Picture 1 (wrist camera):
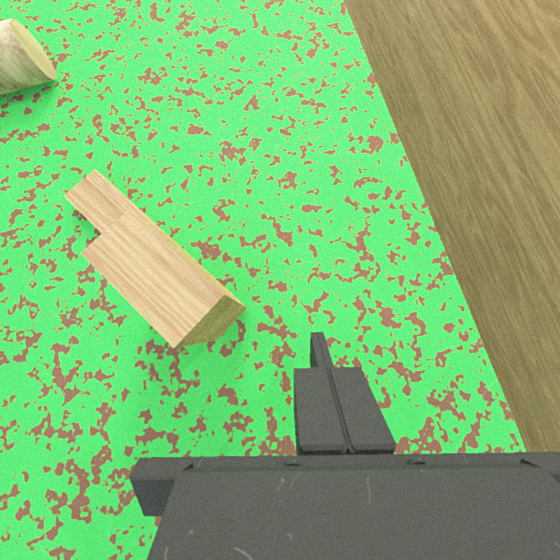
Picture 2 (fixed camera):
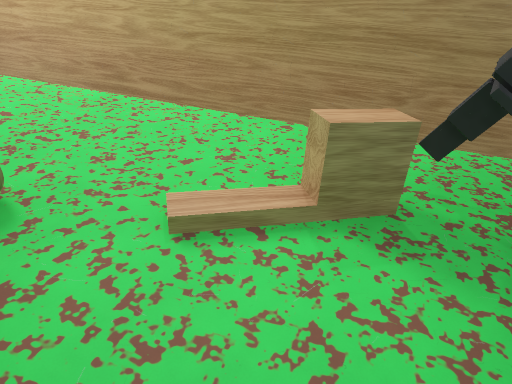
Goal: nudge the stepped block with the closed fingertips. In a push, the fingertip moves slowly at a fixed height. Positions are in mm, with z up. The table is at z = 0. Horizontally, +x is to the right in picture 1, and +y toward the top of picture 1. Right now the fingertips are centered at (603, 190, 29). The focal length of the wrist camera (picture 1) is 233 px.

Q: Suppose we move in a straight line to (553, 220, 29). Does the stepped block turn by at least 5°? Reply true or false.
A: false
